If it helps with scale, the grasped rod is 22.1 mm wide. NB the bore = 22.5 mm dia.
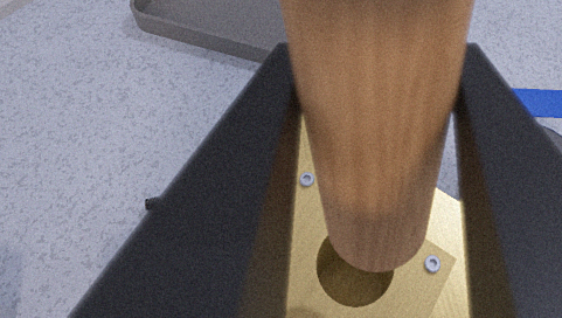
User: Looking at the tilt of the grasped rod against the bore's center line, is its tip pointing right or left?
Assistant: Right
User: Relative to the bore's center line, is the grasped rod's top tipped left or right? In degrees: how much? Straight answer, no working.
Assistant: 6° left
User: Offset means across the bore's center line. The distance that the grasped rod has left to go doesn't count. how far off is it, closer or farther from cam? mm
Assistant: closer, 1 mm
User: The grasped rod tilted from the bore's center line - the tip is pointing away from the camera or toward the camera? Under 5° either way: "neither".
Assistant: neither
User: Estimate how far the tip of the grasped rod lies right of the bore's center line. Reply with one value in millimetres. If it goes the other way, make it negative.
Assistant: +2
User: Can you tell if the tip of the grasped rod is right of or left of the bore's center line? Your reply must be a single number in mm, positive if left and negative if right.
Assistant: -2
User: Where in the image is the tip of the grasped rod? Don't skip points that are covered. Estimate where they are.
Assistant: (377, 220)
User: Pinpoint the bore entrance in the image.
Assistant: (355, 262)
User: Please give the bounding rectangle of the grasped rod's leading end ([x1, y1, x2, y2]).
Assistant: [333, 178, 421, 266]
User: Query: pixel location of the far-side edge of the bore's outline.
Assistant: (365, 224)
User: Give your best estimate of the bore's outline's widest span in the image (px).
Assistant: 84
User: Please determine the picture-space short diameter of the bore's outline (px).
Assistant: 78
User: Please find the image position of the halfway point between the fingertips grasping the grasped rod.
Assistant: (377, 50)
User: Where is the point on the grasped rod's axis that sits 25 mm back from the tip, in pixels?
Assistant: (377, 165)
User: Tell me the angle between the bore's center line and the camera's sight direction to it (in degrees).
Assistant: 16
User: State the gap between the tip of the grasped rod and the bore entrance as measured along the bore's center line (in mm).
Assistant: 39
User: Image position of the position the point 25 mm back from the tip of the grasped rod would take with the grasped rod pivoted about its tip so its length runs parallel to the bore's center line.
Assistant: (391, 169)
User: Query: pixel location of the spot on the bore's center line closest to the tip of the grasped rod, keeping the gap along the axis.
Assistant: (368, 210)
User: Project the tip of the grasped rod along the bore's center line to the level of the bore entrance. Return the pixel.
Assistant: (362, 270)
